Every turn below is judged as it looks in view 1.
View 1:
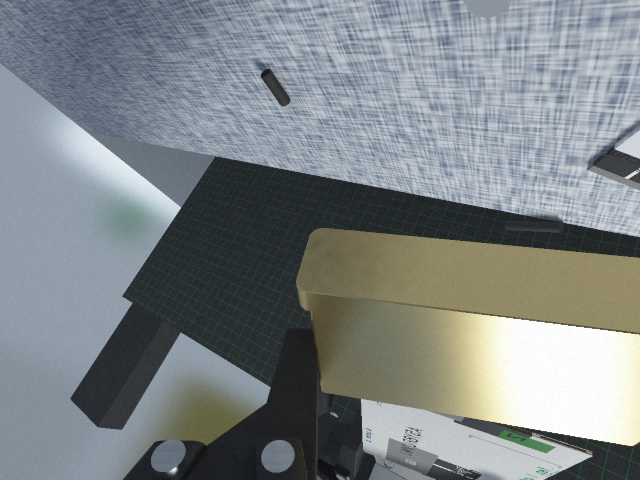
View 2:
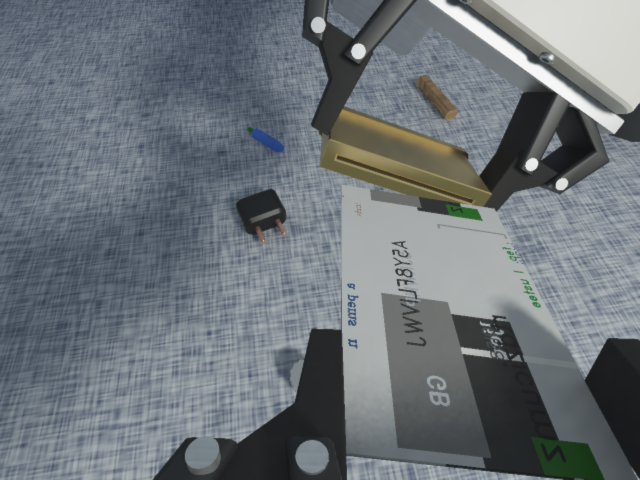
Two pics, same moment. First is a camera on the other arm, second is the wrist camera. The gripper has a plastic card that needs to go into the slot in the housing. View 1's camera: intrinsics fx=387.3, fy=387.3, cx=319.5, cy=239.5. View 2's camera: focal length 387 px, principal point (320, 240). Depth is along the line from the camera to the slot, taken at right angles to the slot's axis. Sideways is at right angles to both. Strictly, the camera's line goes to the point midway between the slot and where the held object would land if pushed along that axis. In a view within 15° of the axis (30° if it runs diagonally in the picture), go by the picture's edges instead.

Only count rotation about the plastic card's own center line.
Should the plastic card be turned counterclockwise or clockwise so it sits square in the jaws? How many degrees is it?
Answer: clockwise, 8 degrees
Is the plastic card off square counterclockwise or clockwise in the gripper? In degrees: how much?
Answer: counterclockwise, 8 degrees
